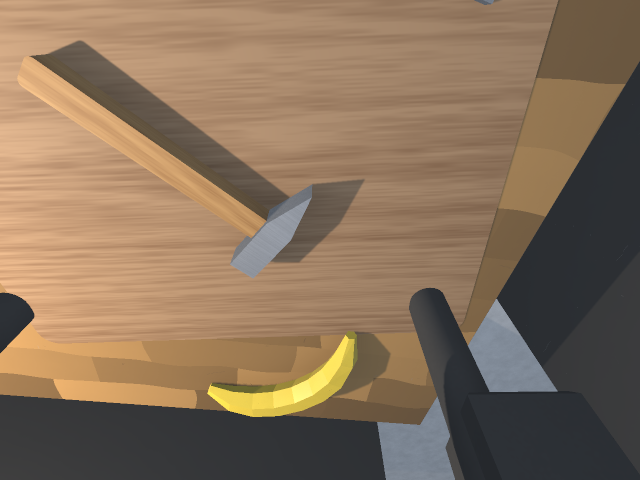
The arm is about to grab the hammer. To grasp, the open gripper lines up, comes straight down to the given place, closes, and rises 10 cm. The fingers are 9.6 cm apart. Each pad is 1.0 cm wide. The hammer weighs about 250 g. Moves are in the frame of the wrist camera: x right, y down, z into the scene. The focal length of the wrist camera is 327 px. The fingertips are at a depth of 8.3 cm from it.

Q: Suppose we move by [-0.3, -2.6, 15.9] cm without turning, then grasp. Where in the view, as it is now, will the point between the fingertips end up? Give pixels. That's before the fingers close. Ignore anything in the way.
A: [282, 227]

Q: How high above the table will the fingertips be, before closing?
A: 0.7 cm

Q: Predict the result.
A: It's held firmly, and lifts cleanly.

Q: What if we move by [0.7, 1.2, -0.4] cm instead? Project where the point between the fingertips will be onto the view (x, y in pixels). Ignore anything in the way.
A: [243, 359]

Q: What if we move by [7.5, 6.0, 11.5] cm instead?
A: [402, 367]
